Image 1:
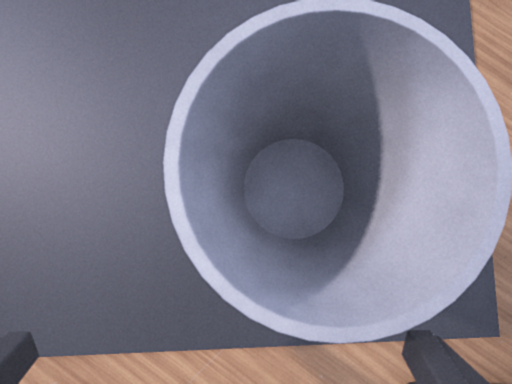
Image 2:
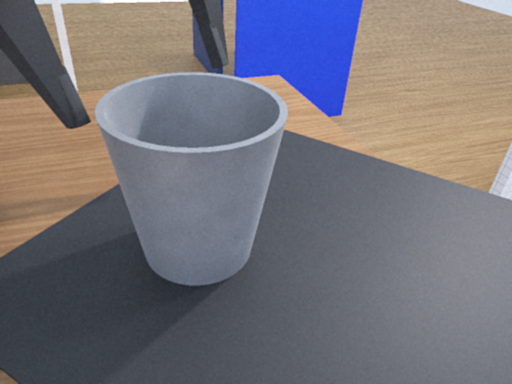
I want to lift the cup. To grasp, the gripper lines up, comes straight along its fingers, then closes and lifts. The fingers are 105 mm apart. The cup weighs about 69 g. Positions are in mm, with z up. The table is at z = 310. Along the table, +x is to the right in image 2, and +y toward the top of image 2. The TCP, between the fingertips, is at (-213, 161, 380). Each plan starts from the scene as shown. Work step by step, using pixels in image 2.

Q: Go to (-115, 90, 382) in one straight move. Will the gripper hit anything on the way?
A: Path of the gripper's tip: (162, 91) to (356, 160)
Height above the table: 70 mm to 72 mm
After 13 mm, a finger hits the cup at (108, 129).
Answer: Yes.

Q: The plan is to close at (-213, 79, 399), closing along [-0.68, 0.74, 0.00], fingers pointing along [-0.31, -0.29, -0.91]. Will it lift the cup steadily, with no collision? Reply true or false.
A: Open fingertips: (63, 83) and (201, 186)
Their height above the table: 89 mm
Way in: clear.
Between the pads: nothing. They close 2 mm short of it.
Answer: false

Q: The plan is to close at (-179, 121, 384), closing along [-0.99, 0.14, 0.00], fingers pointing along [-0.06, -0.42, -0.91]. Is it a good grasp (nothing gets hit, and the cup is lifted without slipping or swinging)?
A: Open fingertips: (113, 108) and (322, 131)
Their height above the table: 74 mm
Way in: clear.
The fingers overlap it by 15 mm from their tips.
Width at the pads: 79 mm
Once gripped, the pads press on it about 10° from head-on.
Weight: about 69 g
Center of mass: (196, 188)
The pads can hold that.
Answer: Yes

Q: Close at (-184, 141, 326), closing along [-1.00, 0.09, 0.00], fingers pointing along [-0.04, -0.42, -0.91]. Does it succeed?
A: Open fingertips: (125, 182) and (295, 199)
Their height above the table: 16 mm
Way in: clear.
The fingers overlap it by 12 mm from their tips.
They meet a corner or a slope.
That's too steep for friction to hold.
Answer: No.

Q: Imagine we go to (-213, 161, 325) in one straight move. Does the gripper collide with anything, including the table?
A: Path of the gripper's tip: (162, 91) to (168, 171)
Height above the table: 70 mm to 15 mm
Nothing is in the way.
Answer: No.

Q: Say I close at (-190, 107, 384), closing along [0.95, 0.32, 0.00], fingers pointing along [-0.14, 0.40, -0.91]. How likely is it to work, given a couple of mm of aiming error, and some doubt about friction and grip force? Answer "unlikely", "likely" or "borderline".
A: Open fingertips: (69, 143) and (294, 120)
Their height above the table: 74 mm
Way in: clear.
The fingers overlap it by 15 mm from their tips.
Width at the pads: 83 mm
Once gripped, the pads press on it about 10° from head-on.
Weight: about 69 g
Center of mass: (196, 188)
The pads can hold that.
Answer: likely
